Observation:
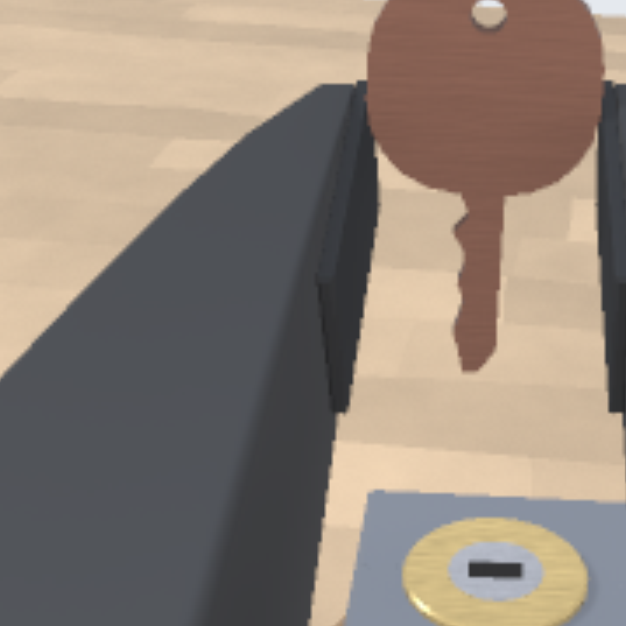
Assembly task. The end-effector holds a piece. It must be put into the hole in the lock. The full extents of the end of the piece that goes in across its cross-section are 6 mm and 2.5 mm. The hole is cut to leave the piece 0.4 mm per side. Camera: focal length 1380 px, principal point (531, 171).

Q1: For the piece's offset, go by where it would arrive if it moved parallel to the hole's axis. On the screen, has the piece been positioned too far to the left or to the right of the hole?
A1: It has been positioned too far to the left.
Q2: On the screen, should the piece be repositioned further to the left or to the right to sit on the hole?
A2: It should be repositioned further to the right.
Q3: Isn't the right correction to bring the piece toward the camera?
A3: Yes
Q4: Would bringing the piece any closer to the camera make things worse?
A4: No
